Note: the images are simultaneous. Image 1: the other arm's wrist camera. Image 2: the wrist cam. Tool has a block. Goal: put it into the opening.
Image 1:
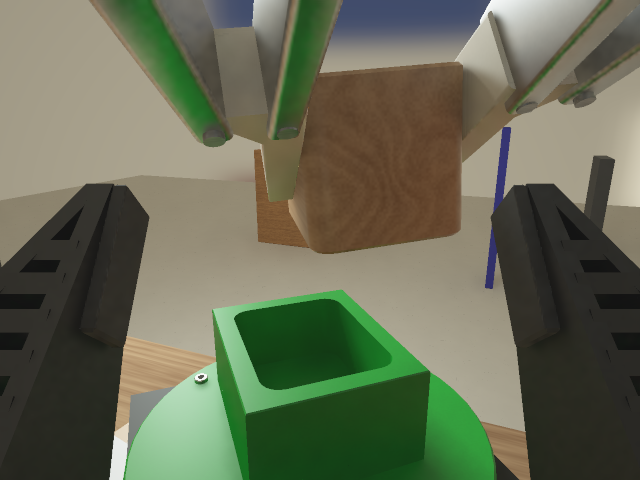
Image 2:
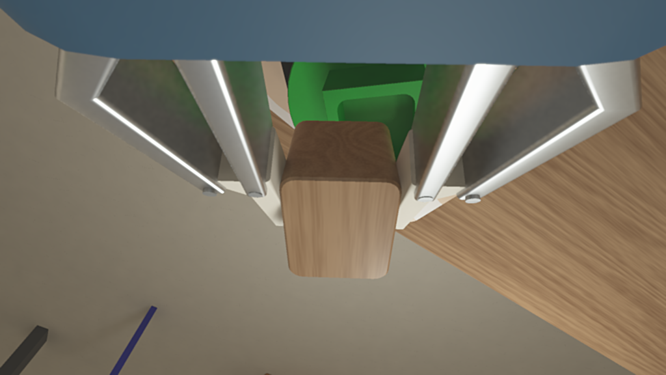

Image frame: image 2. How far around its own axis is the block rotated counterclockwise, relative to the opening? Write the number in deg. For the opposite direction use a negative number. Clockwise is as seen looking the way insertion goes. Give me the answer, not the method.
-9.4
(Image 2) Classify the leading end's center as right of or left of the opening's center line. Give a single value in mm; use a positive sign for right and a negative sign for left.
-19.3
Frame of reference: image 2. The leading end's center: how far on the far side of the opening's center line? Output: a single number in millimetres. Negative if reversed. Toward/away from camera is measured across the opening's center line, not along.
-6.1
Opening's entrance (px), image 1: [306, 335]
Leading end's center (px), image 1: [364, 220]
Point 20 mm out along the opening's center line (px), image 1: [305, 285]
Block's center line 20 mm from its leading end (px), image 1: [360, 160]
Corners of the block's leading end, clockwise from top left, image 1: [290, 210], [396, 196], [465, 233], [316, 256]
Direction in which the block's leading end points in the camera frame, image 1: [0.09, 0.95, 0.31]
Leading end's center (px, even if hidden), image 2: [340, 170]
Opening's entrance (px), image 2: [378, 140]
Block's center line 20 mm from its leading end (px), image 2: [340, 195]
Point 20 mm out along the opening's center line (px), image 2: [377, 158]
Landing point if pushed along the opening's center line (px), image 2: [348, 129]
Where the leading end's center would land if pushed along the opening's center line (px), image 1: [361, 339]
